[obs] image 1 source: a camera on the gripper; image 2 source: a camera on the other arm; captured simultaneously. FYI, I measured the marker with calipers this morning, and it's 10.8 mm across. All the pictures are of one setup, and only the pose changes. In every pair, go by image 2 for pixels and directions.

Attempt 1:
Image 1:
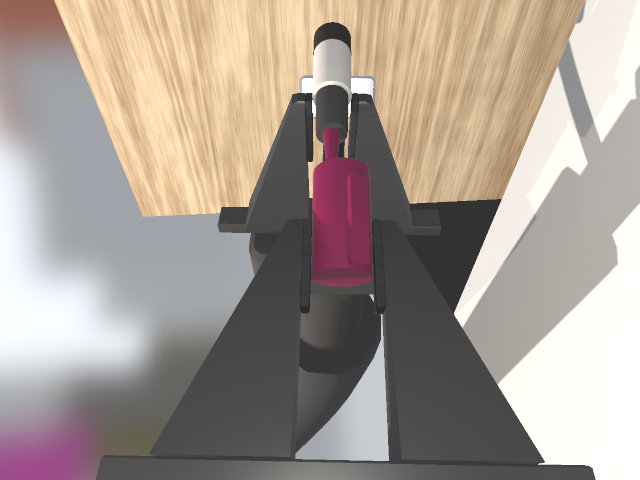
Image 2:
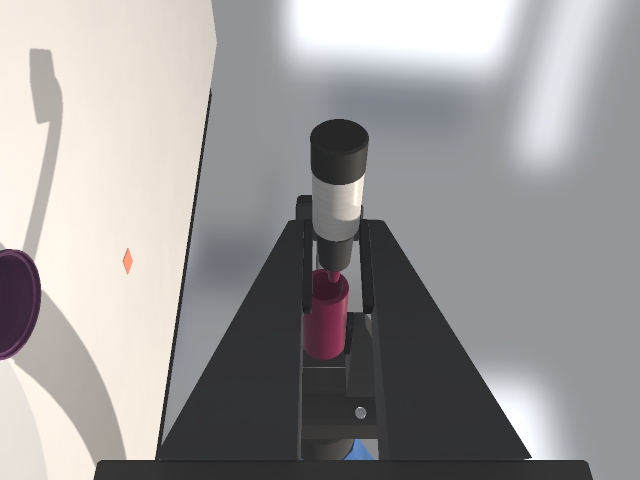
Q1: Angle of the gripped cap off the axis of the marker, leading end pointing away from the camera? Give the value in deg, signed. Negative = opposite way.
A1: 7
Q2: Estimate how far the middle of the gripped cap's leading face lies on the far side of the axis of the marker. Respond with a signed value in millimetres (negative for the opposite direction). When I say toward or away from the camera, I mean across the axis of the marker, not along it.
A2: 0.0
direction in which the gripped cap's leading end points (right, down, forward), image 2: [0.00, -0.74, -0.68]
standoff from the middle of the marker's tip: 4.5 mm

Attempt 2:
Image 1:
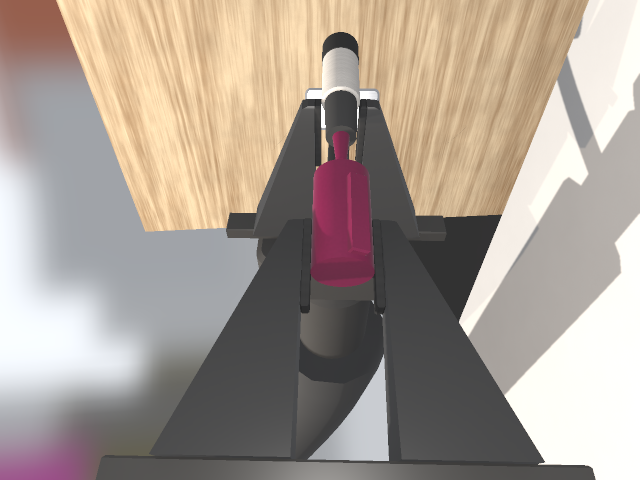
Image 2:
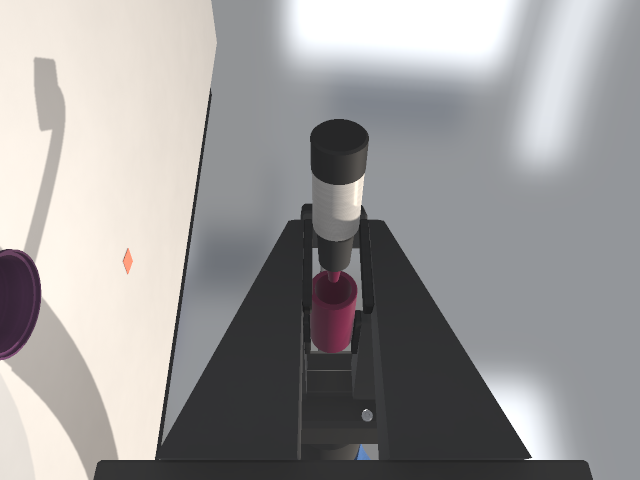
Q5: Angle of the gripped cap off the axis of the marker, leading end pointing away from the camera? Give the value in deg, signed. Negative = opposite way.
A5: 0
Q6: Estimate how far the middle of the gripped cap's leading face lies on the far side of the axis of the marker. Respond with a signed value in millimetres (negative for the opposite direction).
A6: 0.0
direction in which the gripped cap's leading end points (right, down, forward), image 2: [0.00, -0.64, -0.76]
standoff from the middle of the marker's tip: 5.9 mm

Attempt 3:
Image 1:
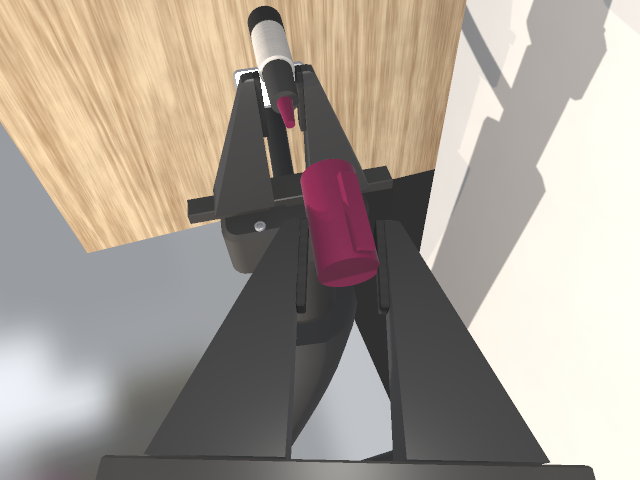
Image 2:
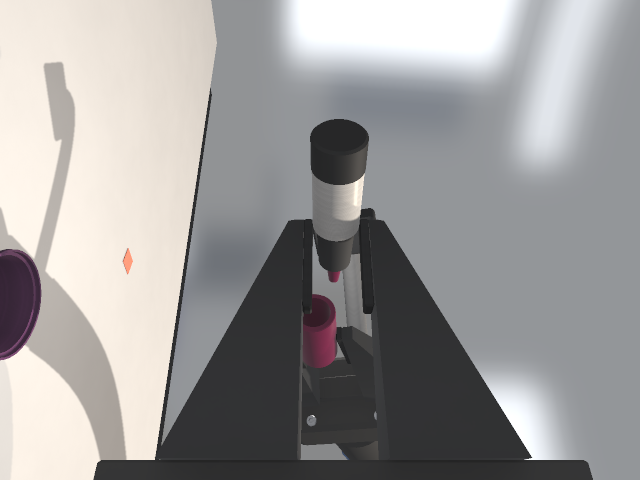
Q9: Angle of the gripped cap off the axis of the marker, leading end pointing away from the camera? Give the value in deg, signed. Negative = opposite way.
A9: 0
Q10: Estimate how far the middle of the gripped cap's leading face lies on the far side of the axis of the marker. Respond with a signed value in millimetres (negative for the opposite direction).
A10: 2.4
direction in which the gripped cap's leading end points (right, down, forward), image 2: [-0.05, -0.64, -0.77]
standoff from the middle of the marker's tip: 25.5 mm

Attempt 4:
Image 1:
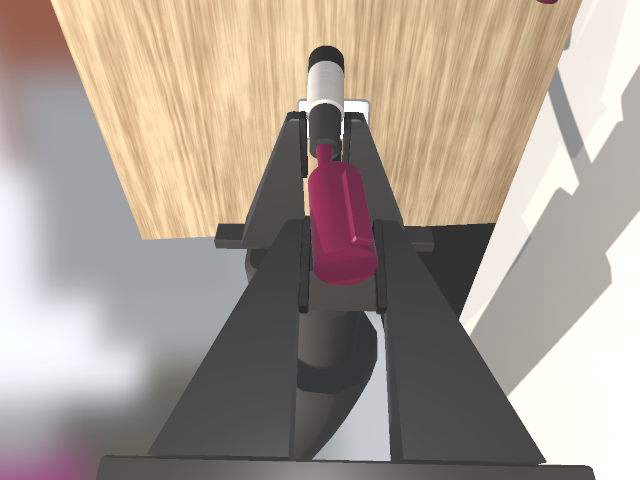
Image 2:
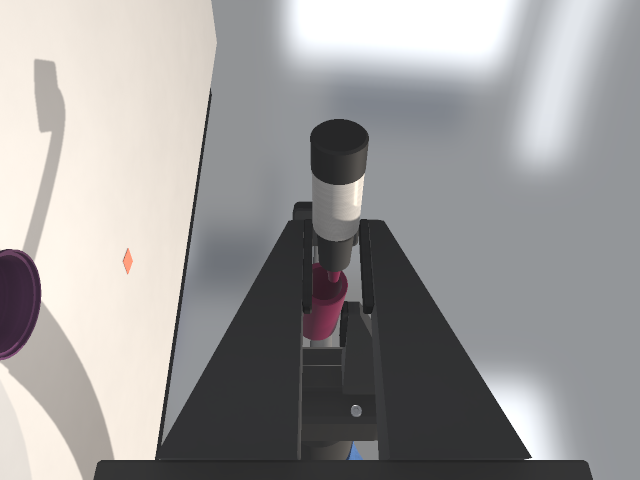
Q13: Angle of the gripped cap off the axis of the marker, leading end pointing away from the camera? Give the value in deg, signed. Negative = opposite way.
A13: -7
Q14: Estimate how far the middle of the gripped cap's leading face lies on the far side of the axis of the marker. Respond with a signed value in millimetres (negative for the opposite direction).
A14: 0.1
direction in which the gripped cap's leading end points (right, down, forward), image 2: [0.08, -0.55, -0.83]
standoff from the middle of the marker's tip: 2.9 mm
